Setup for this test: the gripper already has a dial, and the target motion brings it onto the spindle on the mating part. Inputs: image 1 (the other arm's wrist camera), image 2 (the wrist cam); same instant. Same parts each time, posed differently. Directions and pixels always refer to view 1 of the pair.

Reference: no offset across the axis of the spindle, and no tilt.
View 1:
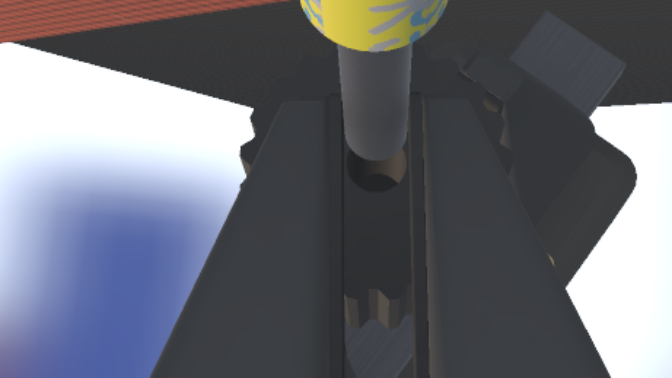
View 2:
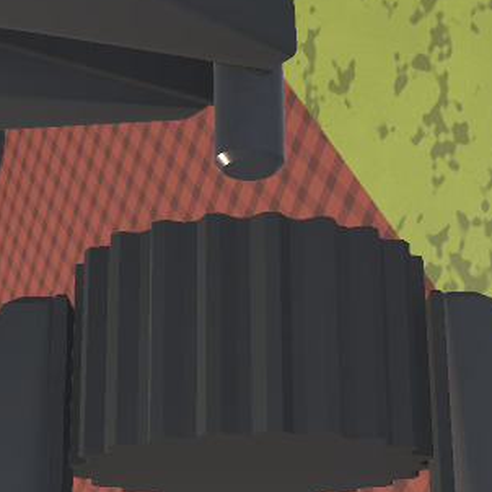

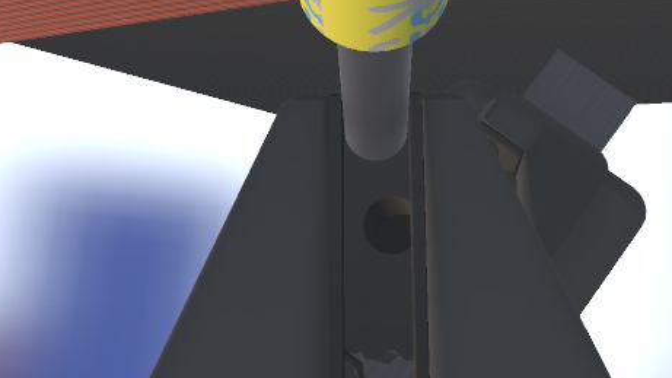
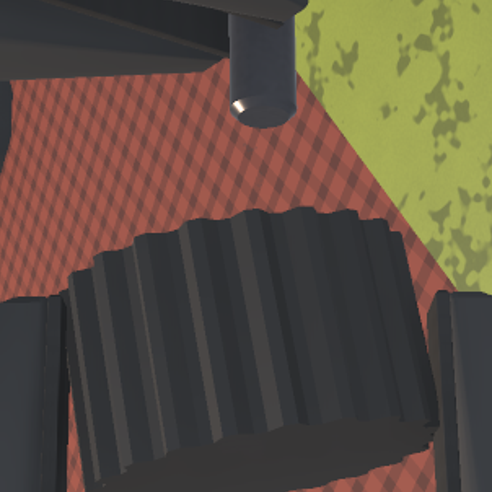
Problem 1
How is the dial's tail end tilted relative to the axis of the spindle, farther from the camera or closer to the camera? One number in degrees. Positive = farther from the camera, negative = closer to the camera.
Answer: +7

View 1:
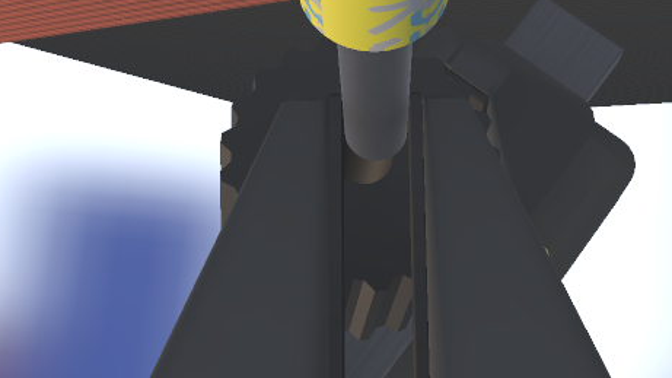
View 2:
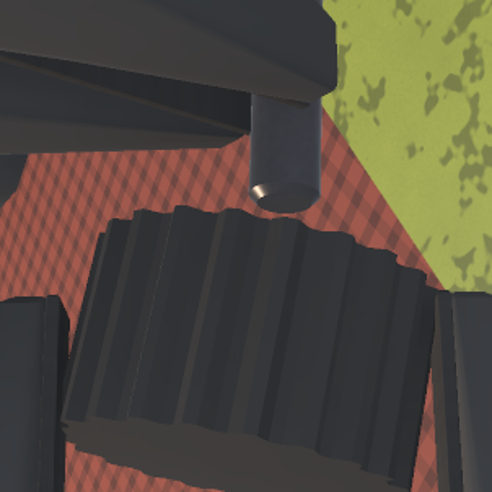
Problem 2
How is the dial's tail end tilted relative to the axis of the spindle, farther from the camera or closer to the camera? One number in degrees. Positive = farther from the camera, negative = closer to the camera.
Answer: -7

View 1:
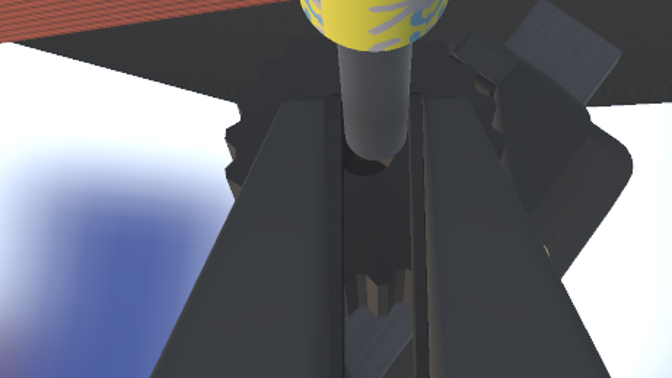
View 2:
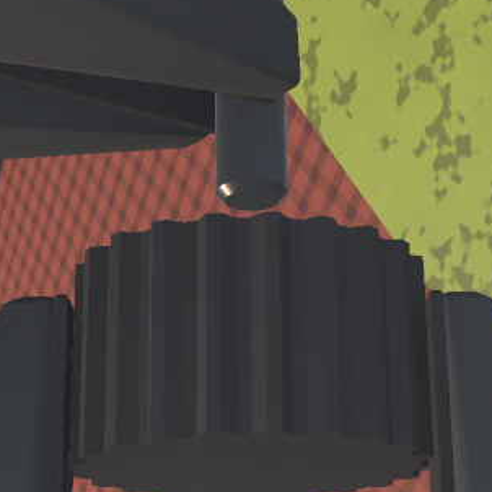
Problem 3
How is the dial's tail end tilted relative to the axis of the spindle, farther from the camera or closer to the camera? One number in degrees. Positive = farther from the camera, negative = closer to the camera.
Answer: 0

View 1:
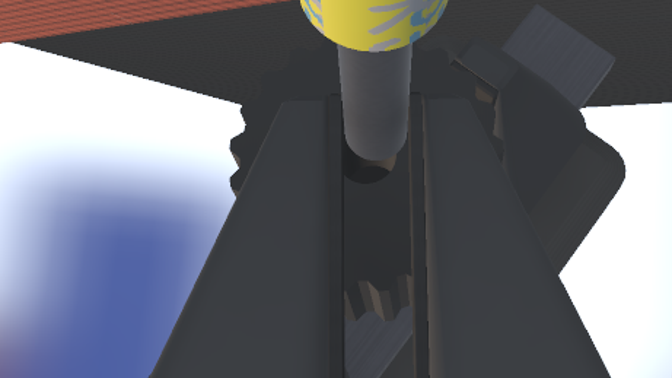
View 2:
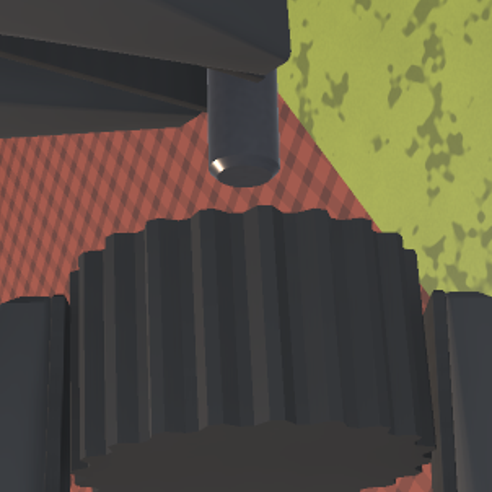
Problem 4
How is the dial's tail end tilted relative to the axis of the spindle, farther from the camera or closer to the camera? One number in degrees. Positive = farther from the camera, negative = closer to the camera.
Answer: 0
